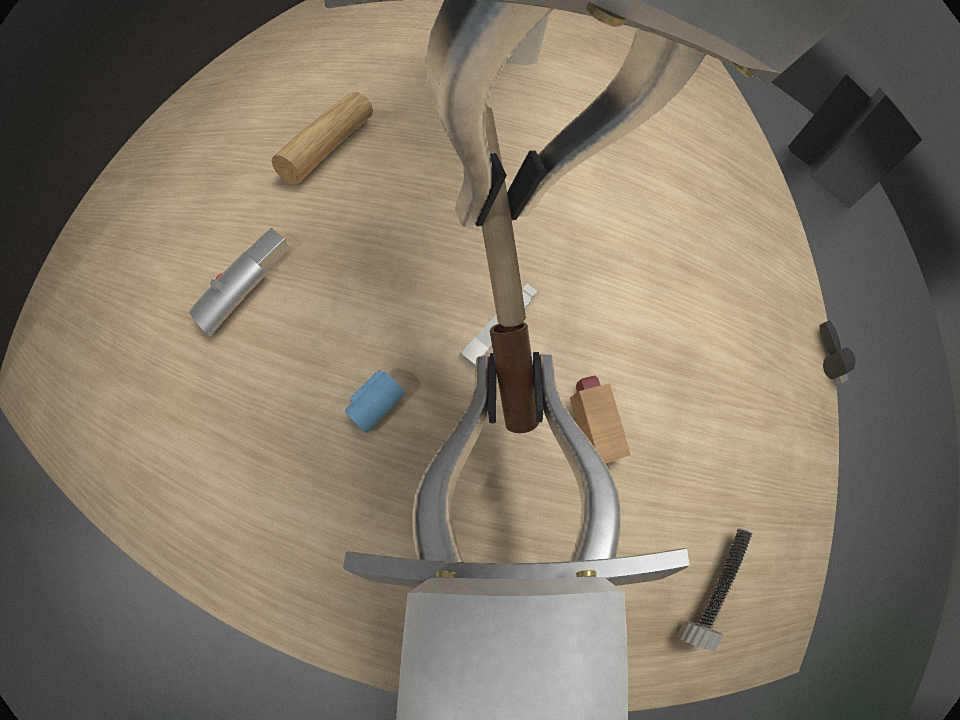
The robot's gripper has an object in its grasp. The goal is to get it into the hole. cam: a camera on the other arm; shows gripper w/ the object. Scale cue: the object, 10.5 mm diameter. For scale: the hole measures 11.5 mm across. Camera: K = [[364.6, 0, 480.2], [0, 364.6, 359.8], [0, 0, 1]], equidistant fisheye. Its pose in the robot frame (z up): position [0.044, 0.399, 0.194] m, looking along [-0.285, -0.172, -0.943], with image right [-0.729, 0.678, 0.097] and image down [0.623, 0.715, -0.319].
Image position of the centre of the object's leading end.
(512, 322)

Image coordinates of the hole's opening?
(508, 327)

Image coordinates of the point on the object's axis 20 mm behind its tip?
(504, 269)

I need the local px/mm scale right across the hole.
2.6

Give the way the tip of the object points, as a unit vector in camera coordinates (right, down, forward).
[0.17, 0.90, 0.40]

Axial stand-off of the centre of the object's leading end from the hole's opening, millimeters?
3 mm

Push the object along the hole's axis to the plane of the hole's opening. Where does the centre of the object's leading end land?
(513, 329)

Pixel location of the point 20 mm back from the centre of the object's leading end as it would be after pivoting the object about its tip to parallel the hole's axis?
(504, 269)

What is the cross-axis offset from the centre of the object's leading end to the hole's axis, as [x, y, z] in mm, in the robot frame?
[-0.6, -2.5, -2.9]

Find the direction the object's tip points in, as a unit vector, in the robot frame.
[0.32, 0.69, -0.65]

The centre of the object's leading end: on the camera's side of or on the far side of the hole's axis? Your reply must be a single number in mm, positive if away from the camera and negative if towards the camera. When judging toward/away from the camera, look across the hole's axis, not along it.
-3

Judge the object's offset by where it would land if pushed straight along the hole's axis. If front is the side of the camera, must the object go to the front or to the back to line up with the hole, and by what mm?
To the back, 3 mm.

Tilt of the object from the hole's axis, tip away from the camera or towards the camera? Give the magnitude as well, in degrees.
0°

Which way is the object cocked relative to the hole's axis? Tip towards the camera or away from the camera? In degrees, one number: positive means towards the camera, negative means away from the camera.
0
